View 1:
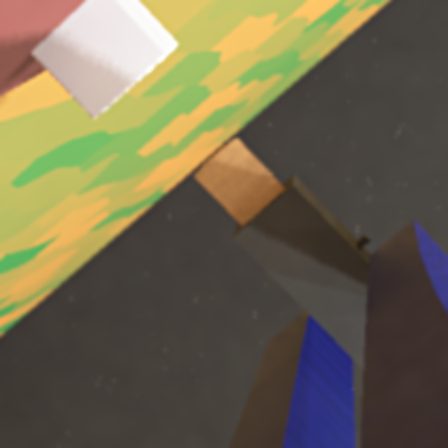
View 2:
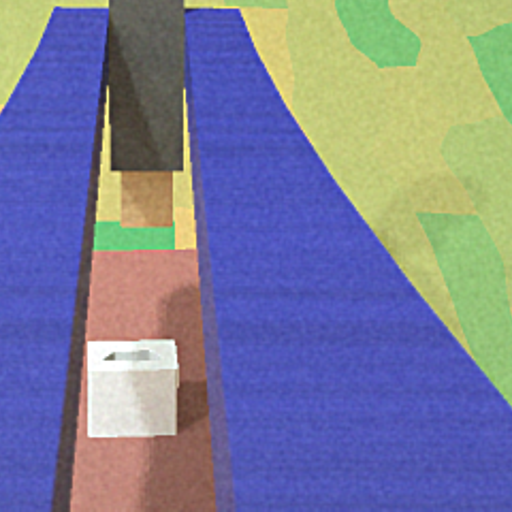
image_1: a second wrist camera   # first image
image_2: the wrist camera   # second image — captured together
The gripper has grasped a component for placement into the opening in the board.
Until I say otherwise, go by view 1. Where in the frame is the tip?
(214, 155)
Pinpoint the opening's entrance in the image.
(136, 81)
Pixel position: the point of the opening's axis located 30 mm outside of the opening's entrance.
(327, 288)
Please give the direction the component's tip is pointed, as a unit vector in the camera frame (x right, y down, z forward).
[-0.66, -0.72, -0.21]
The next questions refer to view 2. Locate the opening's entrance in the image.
(132, 355)
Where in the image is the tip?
(146, 225)
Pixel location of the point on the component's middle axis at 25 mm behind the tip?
(146, 37)
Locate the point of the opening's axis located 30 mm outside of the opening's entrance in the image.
(133, 128)
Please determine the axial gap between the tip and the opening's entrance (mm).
11.9 mm
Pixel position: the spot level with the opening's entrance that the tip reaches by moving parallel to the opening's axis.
(145, 307)
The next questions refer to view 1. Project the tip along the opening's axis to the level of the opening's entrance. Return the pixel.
(143, 77)
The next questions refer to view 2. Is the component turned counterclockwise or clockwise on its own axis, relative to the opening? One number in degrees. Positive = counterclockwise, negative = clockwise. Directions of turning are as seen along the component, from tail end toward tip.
-2.8
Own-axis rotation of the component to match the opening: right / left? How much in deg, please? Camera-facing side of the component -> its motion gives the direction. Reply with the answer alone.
right, 2.8°
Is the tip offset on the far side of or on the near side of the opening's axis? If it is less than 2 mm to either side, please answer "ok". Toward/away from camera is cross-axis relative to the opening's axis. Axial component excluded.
far side
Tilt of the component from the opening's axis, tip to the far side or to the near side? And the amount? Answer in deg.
near side, 4.2°
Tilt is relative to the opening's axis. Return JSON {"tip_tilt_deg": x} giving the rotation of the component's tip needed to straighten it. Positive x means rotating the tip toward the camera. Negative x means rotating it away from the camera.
{"tip_tilt_deg": -4.2}
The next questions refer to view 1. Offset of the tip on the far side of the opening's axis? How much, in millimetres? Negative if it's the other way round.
9.7
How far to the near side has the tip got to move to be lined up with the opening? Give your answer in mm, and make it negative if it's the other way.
9.7
